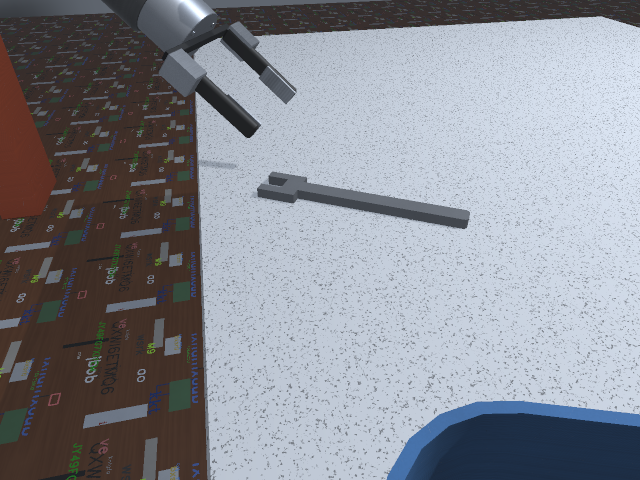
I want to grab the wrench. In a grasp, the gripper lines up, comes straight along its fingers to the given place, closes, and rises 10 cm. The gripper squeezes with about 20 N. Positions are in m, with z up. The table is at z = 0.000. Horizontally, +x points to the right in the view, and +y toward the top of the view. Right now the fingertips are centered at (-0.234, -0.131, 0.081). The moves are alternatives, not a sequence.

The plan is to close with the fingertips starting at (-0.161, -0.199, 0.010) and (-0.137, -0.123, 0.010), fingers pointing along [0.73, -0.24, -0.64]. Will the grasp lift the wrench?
Yes.

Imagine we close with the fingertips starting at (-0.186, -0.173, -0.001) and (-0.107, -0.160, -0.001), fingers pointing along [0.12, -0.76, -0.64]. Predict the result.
A finger hits the wrench on the way in.

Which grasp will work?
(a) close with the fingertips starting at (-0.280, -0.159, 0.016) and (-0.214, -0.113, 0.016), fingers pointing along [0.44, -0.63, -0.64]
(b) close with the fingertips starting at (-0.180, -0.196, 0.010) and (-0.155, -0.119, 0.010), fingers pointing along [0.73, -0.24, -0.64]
(b)
